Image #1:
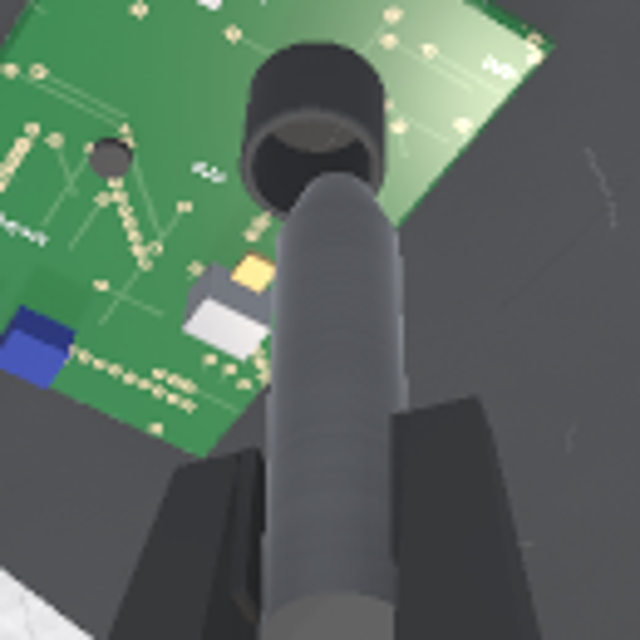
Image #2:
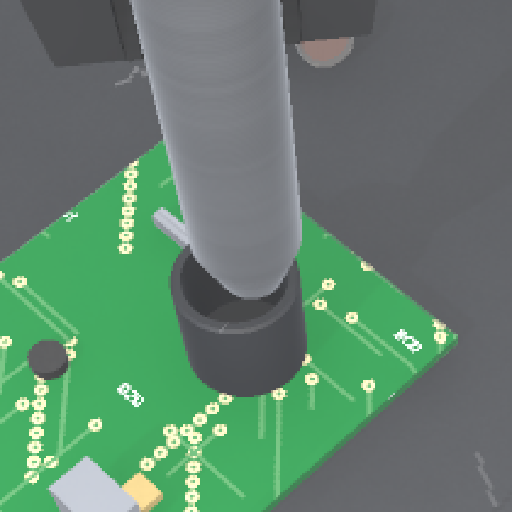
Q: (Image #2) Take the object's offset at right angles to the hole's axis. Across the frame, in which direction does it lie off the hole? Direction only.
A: right

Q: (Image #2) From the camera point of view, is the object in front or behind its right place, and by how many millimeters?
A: In front, 2.4 mm

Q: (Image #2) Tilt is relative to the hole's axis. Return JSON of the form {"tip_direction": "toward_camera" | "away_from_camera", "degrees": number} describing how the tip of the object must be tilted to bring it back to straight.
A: {"tip_direction": "toward_camera", "degrees": 5}
